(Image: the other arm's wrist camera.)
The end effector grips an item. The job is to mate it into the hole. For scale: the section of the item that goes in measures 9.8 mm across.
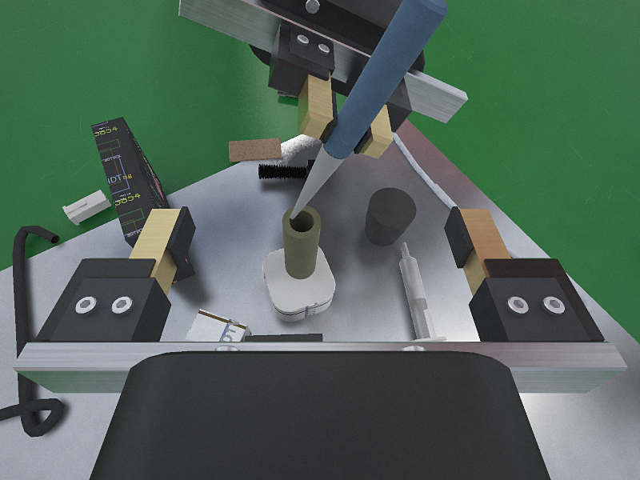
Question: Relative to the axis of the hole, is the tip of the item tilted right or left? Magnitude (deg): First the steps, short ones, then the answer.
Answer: Tip at [292, 217]
50 mm back along its center line: [341, 139]
If it were straight, that would be at [290, 138]
The difference has a component of 51.5 px right
At about 2.99 px/mm, that's 51.5 / 2.99 = 17.2 mm
Its upper end leans asin(17.2 / 50) = 20° that way, so its tip points left
Answer: left, 20 degrees
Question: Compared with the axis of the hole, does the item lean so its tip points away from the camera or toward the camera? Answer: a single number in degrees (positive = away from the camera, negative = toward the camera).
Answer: -4
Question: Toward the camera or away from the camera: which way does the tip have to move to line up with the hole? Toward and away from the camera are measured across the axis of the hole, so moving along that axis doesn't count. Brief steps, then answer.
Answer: Tip at [292, 217], hole at [301, 221]
Gap along the axis ≈ 9.3 mm
Pushed straight in, it lands at [292, 227]
Its miss has a component of 6.4 px toward the camera
Scale that way ≈ 1.8 px/mm
Offset = 6.4 / 1.8 = 3.6 mm
Answer: away
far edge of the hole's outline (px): [301, 210]
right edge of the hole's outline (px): [314, 221]
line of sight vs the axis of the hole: 30 degrees
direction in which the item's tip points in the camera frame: [-0.40, 0.49, 0.78]
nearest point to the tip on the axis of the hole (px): [302, 211]
